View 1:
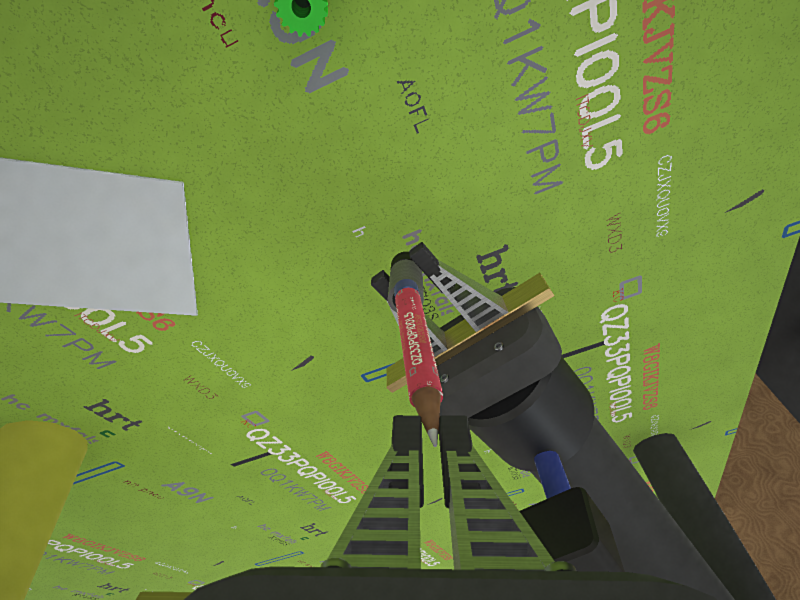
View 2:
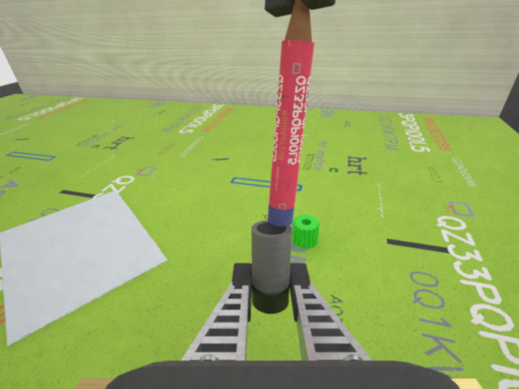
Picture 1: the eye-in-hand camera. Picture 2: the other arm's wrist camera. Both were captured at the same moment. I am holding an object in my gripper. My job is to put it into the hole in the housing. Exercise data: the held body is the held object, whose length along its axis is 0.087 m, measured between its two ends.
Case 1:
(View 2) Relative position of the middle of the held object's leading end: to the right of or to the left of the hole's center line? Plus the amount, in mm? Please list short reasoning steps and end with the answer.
Leading end at [279, 221], hole at [271, 228]
Gap along the axis ≈ 0.7 mm
Pushed straight in, it lands at [279, 223]
Its miss has a component of 8.3 px to the right
Scale that way ≈ 2.38 px/mm
Offset = 8.3 / 2.38 = 3.5 mm
Answer: Right, 3.5 mm

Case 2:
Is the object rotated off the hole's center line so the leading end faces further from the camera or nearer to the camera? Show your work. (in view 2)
If it were straight, the object would be seen about 66° from end-on
It's seen about 61° from end-on
Its rear end leans 66 - 61 = 5° nearer to the camera, so its leading end points further from the camera
Answer: Further

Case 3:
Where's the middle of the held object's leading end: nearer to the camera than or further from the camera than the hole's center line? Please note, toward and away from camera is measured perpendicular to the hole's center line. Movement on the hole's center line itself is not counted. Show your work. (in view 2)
View 2: leading end at [279, 221], hole at [271, 228]
View 1: leading end at [405, 288], hole at [405, 299]
Let g be the gap along the axis, d the offset away from view 2's camera, and s the offset to the right in view 2
s ≈ 3.5 mm
In view 2 it looks 2.7 mm out along the axis: 0.9 g + 0.43 d - 0.01 s = 2.7
In view 1 it looks -5.0 mm out along the axis: 0.49 g - 0.7 d - 0.51 s = -5.0
Solving: g = 0.6 mm, d = 5.0 mm
Answer: Further

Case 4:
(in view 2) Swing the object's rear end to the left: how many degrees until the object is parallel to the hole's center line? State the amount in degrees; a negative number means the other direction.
4
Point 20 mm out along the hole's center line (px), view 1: [405, 322]
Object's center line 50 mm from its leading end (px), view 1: [419, 359]
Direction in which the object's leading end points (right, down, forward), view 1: [-0.08, -0.52, 0.85]
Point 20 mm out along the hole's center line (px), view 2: [272, 181]
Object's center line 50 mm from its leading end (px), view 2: [292, 100]
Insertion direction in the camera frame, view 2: [0.00, 0.95, 0.30]
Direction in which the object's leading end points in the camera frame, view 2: [-0.06, 0.92, 0.39]
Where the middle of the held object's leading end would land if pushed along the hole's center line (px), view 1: [405, 287]
